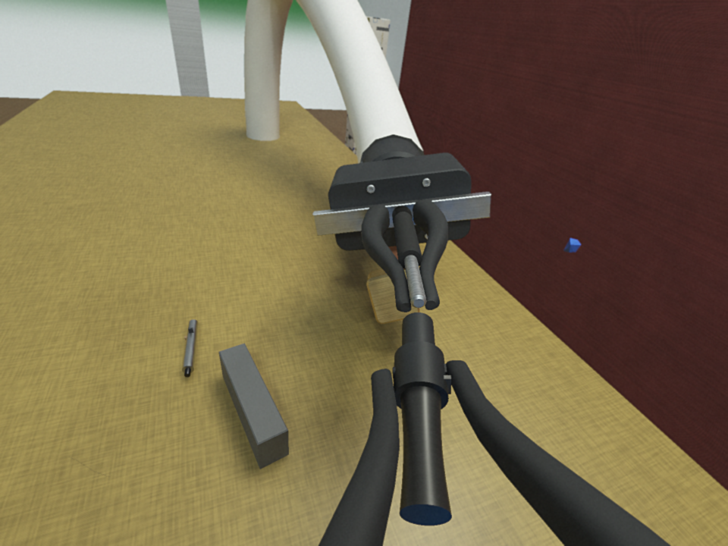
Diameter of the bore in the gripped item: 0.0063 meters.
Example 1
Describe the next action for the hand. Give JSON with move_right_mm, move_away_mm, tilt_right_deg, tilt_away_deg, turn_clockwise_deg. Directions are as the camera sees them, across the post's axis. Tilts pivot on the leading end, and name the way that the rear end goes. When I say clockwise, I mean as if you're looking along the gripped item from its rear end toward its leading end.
{"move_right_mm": 1.7, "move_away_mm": 2.9, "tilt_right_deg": 5, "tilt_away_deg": -6, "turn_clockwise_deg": 0}

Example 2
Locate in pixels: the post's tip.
[418, 303]

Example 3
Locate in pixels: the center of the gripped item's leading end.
[417, 323]

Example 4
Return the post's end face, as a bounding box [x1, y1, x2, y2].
[413, 298, 424, 307]

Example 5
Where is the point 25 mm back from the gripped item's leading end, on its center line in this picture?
[420, 387]

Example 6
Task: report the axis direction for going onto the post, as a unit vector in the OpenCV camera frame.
[0.02, -0.49, 0.87]

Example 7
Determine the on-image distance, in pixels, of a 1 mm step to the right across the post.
2.7

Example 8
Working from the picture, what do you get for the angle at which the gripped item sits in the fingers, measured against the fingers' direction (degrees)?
22

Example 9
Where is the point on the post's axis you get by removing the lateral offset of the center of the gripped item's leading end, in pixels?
[423, 329]

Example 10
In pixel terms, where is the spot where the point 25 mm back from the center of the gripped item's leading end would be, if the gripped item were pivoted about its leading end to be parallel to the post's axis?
[427, 379]

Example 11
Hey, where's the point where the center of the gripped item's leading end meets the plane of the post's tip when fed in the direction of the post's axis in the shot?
[413, 297]
